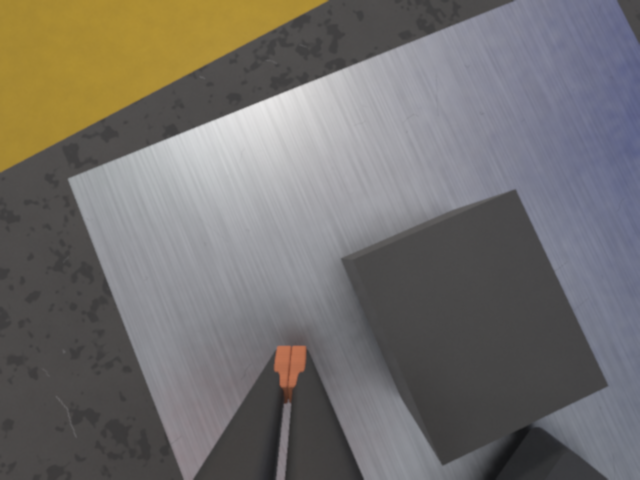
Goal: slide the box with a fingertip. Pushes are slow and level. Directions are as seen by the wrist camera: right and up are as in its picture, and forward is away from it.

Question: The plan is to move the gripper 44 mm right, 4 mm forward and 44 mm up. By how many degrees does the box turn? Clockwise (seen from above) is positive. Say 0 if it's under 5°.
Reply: 22

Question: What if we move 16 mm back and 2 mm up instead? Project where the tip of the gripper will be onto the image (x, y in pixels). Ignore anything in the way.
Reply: [287, 367]

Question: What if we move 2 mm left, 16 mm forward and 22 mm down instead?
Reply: [291, 383]
